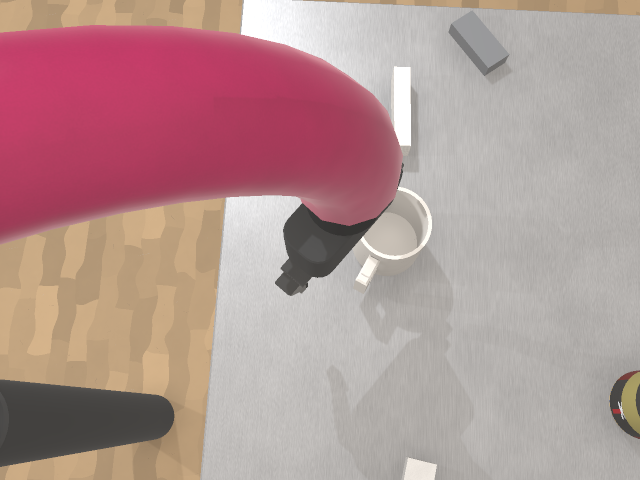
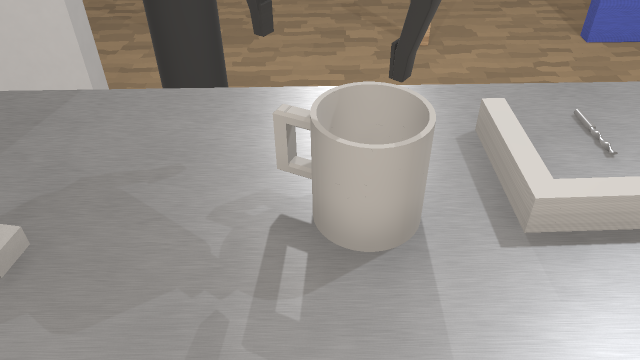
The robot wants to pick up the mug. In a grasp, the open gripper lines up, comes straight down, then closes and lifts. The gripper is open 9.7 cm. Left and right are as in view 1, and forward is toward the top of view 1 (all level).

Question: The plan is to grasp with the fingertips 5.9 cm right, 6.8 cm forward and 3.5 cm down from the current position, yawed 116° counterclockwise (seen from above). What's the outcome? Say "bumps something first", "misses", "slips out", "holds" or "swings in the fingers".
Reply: misses
